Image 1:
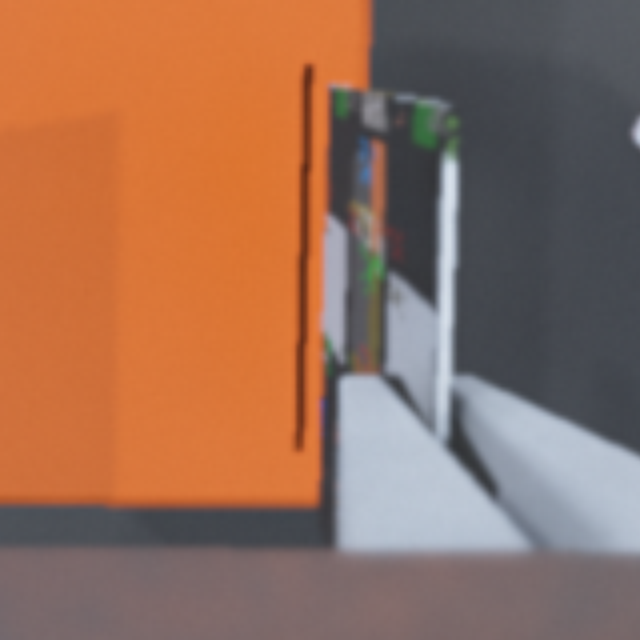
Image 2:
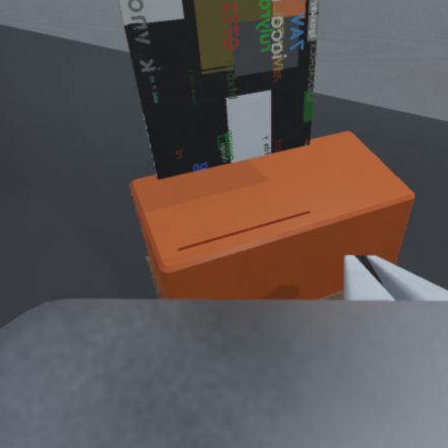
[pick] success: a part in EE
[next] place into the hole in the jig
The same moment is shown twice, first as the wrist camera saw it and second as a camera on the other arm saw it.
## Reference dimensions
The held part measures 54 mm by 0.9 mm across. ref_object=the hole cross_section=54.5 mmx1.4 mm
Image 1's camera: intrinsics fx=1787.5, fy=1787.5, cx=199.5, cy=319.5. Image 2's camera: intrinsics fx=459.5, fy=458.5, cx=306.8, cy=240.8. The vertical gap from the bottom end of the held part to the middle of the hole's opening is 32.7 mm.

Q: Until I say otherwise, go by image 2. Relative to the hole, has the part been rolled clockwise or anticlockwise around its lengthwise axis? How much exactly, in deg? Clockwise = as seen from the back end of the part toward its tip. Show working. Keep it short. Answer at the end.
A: Across its tip, its midline runs from (162,178) to (305,145)
Matched to the hole, that would run from (161,178) to (305,145)
So it's rolled about 0°
Answer: 0°
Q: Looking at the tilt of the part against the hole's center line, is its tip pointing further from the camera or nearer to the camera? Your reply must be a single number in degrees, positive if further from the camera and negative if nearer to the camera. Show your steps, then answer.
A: If it were straight, the part would be seen about 55° from end-on
It's seen about 55° from end-on
Its back end leans 55 - 55 = 0°
Answer: 0
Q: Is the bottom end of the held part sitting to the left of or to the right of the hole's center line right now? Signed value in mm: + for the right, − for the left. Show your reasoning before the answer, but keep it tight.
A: Tip at (238,161), hole at (247,229)
Gap along the axis ≈ 32.7 mm
Pushed straight in, it lands at (242,231)
Its miss has a component of 5.0 px to the left
Scale that way ≈ 2.6 px/mm
Offset = 5.0 / 2.6 = 1.9 mm
Answer: -1.9
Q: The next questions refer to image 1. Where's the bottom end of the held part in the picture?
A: (326,309)
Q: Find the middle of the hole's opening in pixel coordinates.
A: (303,261)
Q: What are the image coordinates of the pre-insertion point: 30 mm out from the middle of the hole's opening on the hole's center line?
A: (324,289)
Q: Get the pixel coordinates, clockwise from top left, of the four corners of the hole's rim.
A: (303,69), (313,70), (304,446), (294,446)
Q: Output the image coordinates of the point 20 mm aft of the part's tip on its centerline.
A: (344,335)
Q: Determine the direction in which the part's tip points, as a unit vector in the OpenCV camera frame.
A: [-0.03, -0.15, 0.99]
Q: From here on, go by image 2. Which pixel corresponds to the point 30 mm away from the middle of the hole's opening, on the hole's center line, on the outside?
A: (244,166)
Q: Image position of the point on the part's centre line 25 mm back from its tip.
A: (233,91)
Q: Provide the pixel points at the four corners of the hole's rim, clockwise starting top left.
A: (180,247), (307,211), (308,213), (181,250)
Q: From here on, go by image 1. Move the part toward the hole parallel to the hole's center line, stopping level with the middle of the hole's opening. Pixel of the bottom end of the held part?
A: (303,275)
